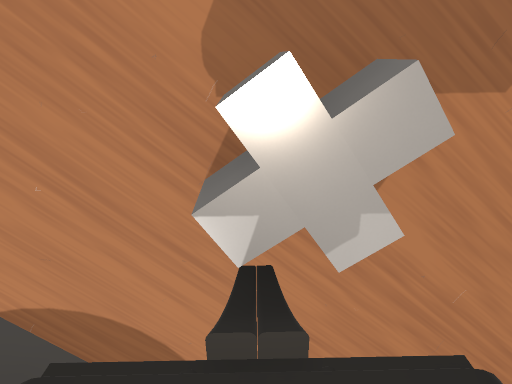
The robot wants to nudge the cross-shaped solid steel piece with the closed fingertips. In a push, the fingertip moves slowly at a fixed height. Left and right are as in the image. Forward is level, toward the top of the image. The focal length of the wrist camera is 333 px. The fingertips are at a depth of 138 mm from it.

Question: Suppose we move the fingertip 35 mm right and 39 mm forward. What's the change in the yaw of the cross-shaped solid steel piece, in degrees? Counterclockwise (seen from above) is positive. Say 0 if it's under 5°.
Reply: 26

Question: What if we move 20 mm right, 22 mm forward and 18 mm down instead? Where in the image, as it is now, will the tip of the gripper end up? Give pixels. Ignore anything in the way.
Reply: [300, 202]

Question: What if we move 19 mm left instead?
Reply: [211, 270]
